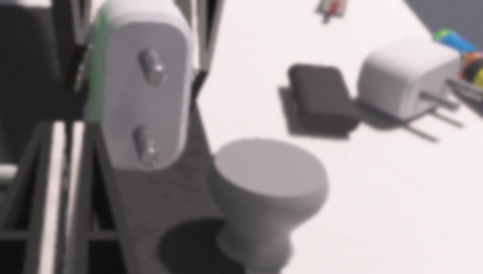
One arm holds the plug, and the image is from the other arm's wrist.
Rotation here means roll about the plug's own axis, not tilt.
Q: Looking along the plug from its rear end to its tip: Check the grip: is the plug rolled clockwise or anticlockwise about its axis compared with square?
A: clockwise
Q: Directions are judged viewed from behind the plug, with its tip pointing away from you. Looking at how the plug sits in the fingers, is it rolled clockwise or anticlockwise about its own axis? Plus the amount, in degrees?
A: clockwise, 10°
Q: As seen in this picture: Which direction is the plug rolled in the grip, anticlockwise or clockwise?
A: anticlockwise
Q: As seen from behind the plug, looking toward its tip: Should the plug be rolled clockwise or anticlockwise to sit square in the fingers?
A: anticlockwise
